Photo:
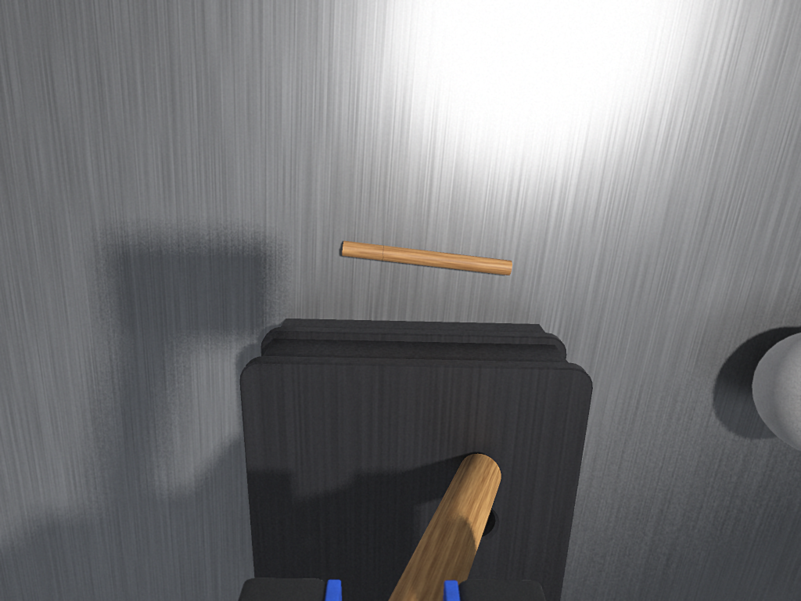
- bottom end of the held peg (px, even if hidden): (481, 471)
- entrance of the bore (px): (475, 523)
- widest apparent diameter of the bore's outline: 42 px
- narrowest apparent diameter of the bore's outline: 34 px
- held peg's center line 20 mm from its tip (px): (461, 516)
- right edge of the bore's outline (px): (495, 519)
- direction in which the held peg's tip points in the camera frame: [0.34, -0.14, 0.93]
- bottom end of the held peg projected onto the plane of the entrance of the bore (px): (480, 467)
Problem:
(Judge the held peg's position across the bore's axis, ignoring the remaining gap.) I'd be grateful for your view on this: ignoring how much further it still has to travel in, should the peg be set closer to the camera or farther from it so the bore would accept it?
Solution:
farther
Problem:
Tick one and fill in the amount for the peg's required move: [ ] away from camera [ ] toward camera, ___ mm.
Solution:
Away from camera, 15 mm
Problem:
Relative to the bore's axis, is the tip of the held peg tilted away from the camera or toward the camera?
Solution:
away
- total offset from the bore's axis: 16 mm
